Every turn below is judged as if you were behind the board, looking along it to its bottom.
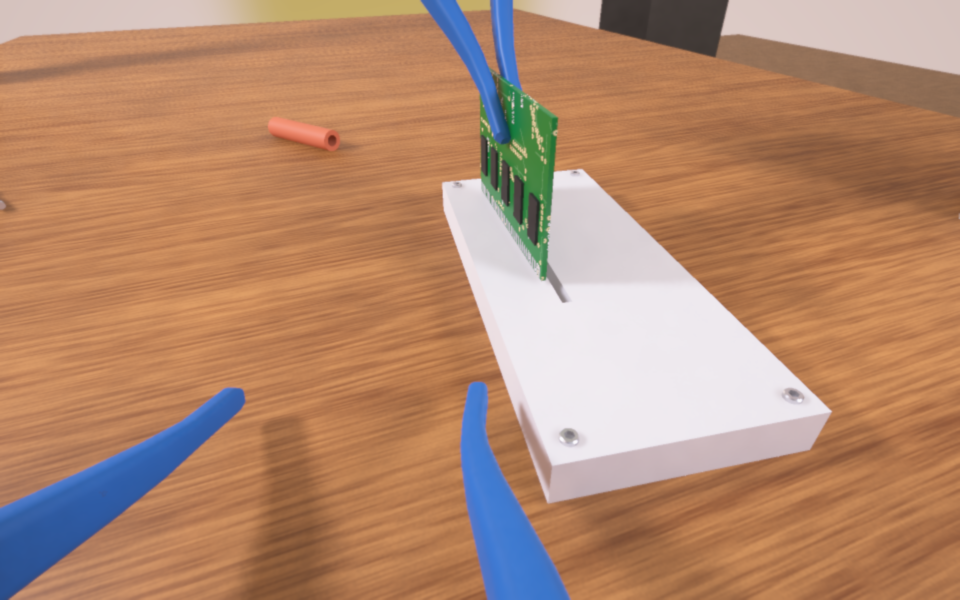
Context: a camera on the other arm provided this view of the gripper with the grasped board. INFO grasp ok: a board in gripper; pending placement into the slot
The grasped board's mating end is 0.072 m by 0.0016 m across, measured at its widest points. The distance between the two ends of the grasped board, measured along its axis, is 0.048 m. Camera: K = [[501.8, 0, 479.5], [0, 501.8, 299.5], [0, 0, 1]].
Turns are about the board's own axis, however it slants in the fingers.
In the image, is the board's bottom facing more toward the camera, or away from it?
Away

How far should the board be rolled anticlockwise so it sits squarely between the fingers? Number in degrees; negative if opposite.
2

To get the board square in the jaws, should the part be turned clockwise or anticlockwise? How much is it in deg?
Anticlockwise, 2°
